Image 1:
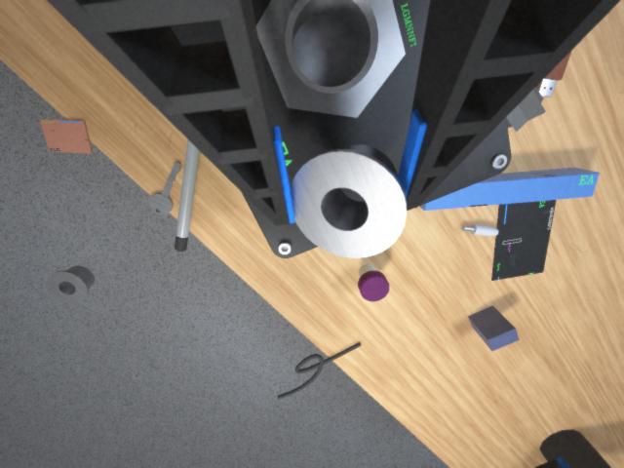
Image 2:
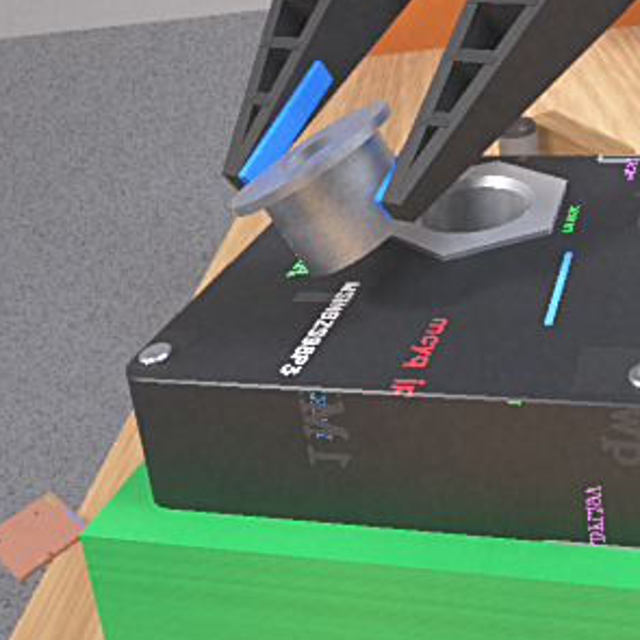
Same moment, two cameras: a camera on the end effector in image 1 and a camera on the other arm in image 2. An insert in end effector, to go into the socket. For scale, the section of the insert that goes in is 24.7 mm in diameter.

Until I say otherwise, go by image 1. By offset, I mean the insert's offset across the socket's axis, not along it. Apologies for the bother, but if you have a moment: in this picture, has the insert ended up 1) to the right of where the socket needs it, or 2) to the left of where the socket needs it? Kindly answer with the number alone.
1

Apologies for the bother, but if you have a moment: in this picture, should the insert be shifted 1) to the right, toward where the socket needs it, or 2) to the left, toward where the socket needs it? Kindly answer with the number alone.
2

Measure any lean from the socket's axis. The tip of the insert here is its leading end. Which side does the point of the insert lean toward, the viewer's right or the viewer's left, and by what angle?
The viewer's right, 23°

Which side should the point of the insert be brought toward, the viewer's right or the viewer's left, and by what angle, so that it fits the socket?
The viewer's left, 23°

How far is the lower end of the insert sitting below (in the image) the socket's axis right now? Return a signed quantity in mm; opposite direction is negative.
41.5

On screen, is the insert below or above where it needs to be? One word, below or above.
below

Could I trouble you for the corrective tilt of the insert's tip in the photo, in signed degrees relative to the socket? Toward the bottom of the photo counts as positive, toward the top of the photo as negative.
+12°

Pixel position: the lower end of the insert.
x=359, y=182

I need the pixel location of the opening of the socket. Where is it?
x=332, y=41

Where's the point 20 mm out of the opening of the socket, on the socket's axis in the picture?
x=341, y=26

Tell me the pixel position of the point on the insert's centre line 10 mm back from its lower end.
x=352, y=195

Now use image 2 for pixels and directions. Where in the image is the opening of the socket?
x=473, y=202

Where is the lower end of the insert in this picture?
x=366, y=232

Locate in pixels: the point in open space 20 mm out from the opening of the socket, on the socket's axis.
x=464, y=124

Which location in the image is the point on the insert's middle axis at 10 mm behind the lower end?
x=337, y=189

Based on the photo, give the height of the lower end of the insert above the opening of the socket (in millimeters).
14.8

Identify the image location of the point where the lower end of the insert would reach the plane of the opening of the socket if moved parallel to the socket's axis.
x=376, y=301

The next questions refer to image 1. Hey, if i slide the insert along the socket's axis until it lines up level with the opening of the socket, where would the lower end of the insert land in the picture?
x=351, y=173

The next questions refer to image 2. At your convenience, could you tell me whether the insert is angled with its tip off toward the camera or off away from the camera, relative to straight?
Toward

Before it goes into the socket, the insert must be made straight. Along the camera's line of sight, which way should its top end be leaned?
Toward the camera
